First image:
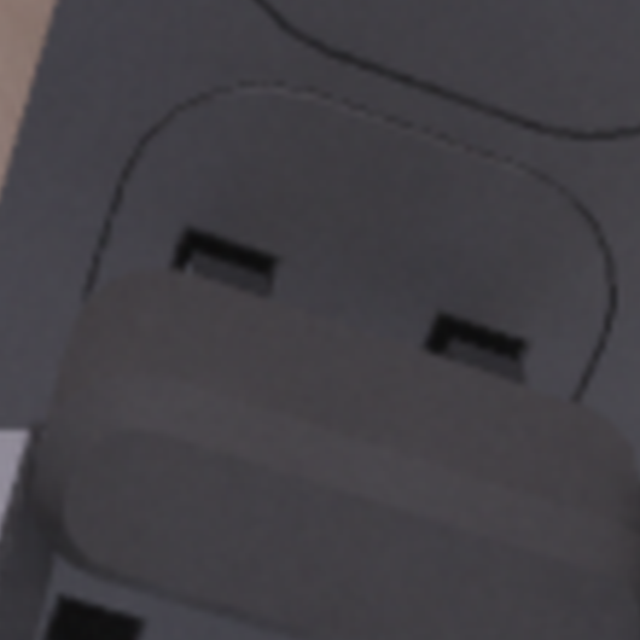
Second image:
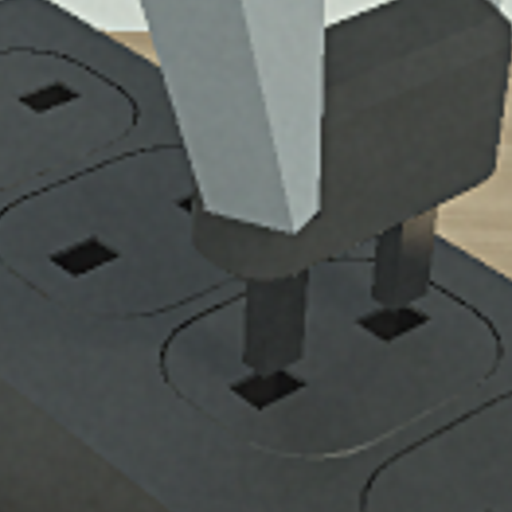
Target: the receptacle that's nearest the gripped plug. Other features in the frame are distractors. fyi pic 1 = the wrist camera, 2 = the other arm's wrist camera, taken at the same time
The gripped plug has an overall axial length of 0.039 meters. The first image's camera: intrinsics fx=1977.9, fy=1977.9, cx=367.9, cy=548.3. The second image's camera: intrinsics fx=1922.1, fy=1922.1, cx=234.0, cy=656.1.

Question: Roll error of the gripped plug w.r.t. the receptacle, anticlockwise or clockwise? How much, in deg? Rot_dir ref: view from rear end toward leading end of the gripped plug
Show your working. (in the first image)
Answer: Across its leading end, its midline runs from (184, 271) to (513, 381)
Matched to the receptacle, that would run from (184, 271) to (513, 381)
So it's rolled about 0°
Final answer: 0°

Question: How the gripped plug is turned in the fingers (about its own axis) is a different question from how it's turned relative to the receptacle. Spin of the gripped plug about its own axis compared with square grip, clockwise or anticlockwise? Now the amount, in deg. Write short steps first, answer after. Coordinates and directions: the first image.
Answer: Across its leading end, its midline runs from (184, 271) to (513, 381)
Square in the fingers, that would run from (176, 328) to (526, 326)
So it's rolled about 20° clockwise
Final answer: 20° clockwise

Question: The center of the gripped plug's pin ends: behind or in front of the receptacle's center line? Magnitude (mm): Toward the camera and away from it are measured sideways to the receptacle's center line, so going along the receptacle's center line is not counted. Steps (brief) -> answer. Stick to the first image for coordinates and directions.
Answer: The first image: leading end at (351, 327), receptacle at (348, 316)
The second image: leading end at (337, 330), receptacle at (332, 351)
Let g be the gap along the axis, d the offset away from the first image's camera, and s the offset to the right in the first image
s ≈ 0.3 mm
In the first image it looks 0.9 mm out along the axis: 0.4 g + 0.92 d = 0.9
In the second image it looks 2.6 mm out along the axis: 0.81 g + 0.22 d - 0.55 s = 2.6
Solving: g = 3.6 mm, d = -0.6 mm
Final answer: 0.6 mm in front

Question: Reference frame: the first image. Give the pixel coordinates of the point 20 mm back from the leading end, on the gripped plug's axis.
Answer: (354, 438)

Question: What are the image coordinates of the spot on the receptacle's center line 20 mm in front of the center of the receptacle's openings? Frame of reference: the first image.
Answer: (351, 424)

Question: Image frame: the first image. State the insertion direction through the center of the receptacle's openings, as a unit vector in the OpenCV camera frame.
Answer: [-0.02, -0.50, 0.87]

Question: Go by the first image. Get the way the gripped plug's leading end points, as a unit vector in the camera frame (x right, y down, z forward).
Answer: [-0.02, -0.50, 0.87]

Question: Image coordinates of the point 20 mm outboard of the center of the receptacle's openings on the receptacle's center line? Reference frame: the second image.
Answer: (342, 215)

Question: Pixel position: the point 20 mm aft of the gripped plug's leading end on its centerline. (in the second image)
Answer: (348, 192)

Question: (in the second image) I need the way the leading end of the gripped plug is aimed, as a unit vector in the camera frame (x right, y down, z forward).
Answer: [-0.03, 0.70, 0.71]

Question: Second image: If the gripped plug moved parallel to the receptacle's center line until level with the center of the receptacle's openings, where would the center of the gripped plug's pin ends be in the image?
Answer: (335, 354)

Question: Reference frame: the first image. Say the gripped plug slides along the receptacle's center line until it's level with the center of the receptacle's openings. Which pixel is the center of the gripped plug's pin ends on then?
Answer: (351, 309)

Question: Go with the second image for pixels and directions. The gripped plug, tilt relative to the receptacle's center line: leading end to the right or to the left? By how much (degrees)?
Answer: 0°

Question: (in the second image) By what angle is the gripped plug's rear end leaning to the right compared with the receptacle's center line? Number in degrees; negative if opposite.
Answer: 0
